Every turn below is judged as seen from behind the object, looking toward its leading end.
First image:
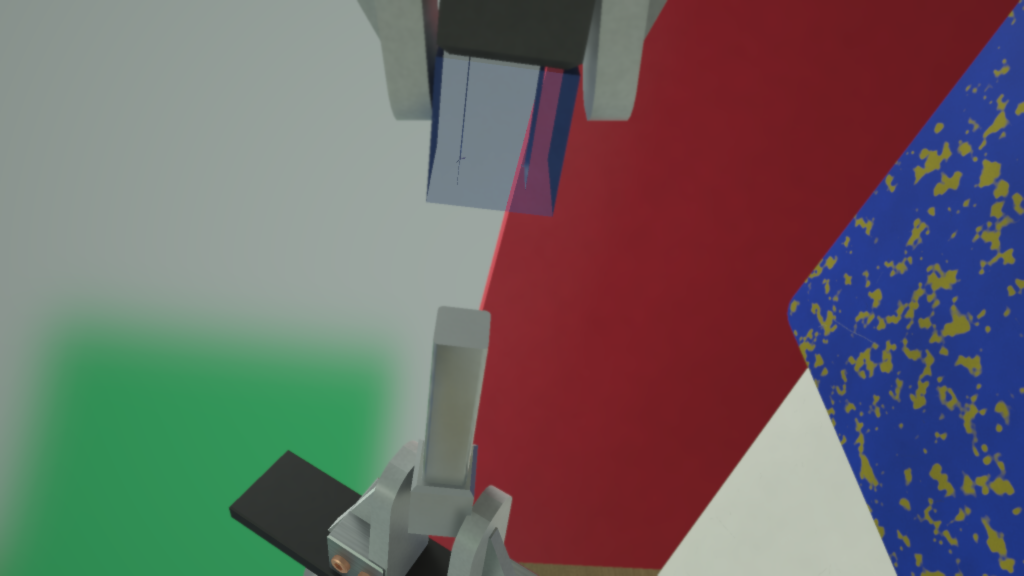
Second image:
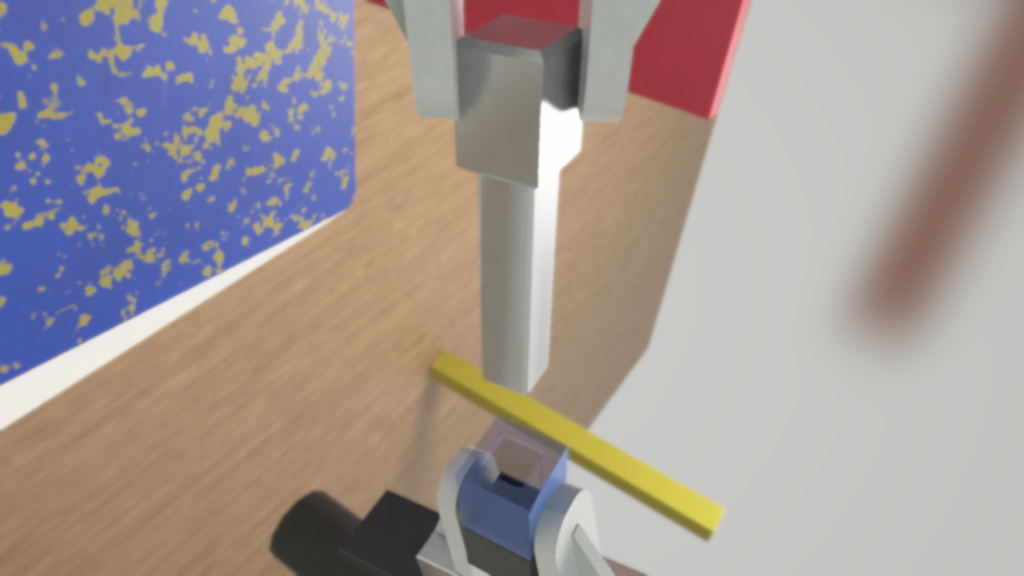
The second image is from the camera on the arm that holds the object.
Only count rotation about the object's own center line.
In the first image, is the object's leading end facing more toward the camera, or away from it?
toward

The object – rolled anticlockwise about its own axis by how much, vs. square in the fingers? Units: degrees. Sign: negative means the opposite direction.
-28
